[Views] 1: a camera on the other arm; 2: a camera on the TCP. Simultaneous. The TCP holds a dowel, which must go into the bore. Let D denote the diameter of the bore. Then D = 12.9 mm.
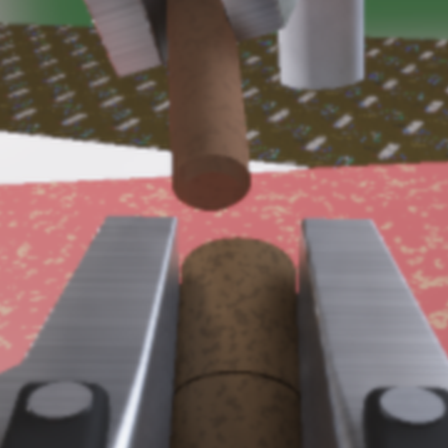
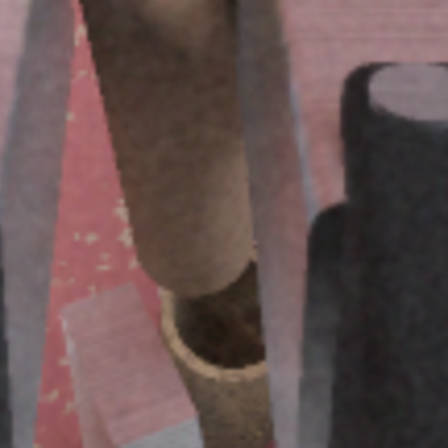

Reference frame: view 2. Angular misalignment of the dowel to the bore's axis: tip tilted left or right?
right
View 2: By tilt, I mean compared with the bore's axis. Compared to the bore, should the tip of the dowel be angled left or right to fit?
Left.
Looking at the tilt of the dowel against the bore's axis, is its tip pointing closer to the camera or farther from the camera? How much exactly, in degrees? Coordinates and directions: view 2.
1 degree farther
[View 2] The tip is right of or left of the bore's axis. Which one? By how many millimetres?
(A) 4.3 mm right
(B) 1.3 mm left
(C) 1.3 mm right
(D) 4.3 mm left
D
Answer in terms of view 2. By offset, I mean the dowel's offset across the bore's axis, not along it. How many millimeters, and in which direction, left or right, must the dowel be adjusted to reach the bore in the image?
4.3 mm, right
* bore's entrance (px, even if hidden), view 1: [238, 273]
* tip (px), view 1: [212, 192]
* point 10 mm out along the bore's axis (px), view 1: [239, 216]
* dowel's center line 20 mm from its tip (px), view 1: [206, 102]
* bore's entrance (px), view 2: [230, 310]
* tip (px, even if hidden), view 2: [194, 245]
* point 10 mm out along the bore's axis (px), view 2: [234, 272]
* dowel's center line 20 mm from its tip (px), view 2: [180, 150]
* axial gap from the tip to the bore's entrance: 15.9 mm
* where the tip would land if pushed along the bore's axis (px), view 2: [191, 308]
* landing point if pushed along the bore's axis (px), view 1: [208, 280]
